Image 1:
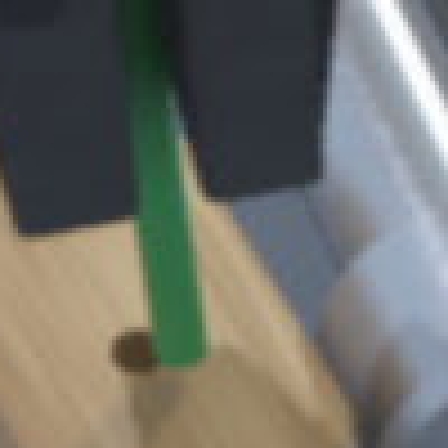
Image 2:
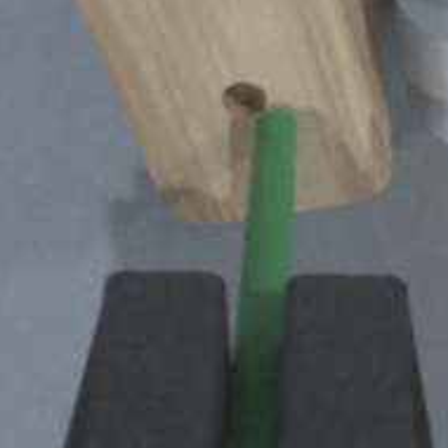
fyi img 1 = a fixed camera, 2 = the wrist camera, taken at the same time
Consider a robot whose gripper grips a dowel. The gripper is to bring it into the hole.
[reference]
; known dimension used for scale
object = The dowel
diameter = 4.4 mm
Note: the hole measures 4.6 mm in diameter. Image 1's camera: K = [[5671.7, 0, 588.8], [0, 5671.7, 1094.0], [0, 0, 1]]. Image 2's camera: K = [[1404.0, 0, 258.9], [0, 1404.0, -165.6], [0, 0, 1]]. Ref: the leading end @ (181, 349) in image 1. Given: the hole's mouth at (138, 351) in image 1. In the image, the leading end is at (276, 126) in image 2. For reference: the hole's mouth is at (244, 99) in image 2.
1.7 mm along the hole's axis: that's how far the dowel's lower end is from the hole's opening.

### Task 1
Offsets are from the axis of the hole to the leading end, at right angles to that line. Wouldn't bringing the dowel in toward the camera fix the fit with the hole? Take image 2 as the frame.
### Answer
Yes
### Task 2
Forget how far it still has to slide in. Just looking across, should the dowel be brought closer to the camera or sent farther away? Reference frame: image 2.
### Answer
closer
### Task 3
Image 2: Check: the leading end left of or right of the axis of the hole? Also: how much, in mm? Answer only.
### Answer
3.3 mm right
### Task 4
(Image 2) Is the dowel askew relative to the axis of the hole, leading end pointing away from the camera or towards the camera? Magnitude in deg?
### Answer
6° away
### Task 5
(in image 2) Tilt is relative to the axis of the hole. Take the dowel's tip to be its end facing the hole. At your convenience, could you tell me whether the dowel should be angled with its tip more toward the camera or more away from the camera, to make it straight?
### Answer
Toward
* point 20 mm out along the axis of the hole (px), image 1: (116, 189)
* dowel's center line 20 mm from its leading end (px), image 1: (153, 167)
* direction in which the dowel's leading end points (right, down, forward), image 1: [0.05, 0.58, 0.81]
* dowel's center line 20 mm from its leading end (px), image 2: (265, 272)
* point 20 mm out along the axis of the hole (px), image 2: (231, 257)
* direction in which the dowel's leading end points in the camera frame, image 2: [0.06, -0.45, 0.89]
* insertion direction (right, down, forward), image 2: [0.05, -0.53, 0.84]
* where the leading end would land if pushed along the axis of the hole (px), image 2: (276, 114)
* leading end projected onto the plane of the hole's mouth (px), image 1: (183, 362)
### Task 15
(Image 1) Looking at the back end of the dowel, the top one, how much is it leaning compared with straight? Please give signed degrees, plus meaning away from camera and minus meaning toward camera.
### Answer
+6°
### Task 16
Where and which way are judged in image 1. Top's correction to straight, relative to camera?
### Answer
6° toward the camera.
